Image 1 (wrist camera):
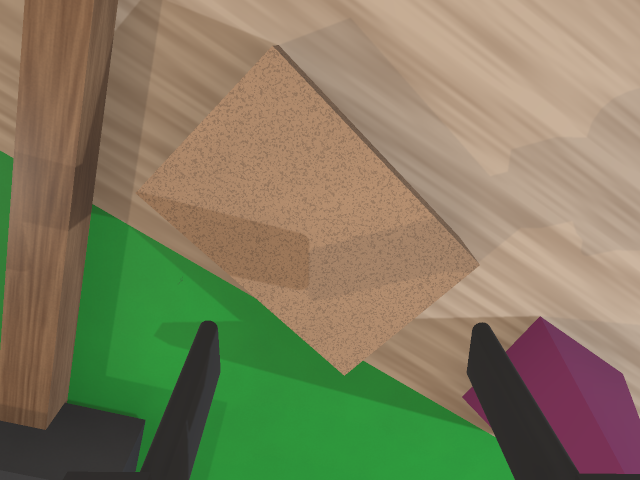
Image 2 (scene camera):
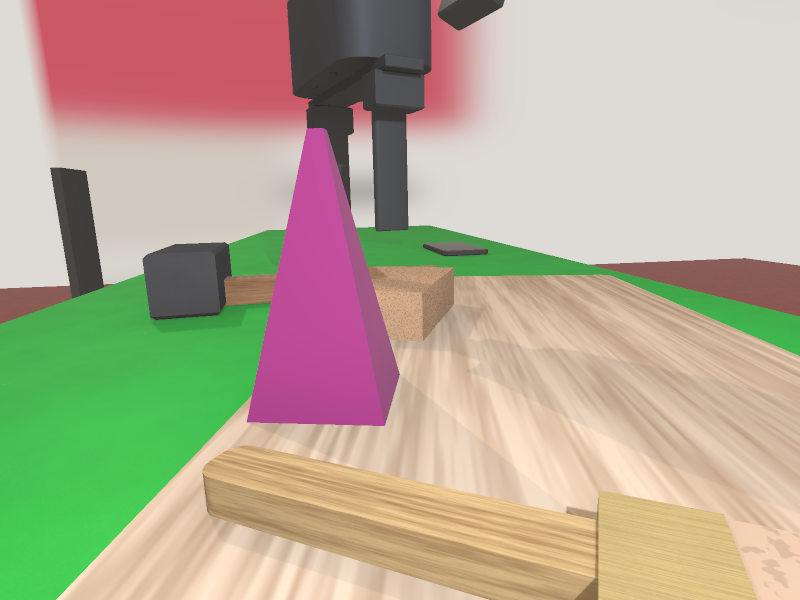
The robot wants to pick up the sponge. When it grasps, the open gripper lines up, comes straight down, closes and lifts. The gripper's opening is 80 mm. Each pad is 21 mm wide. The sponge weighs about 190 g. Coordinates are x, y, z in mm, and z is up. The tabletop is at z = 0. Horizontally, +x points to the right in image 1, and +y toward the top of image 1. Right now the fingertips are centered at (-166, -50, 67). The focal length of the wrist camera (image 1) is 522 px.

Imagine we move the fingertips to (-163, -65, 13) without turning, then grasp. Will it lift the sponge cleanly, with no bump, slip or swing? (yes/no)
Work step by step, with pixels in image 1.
Open fingertips: (250, 307) and (436, 308)
Their height above the table: 13 mm
Way in: clear.
The fingers overlap it by 18 mm from their tips.
They meet a corner or a slope.
That's too steep for friction to hold.
Answer: no
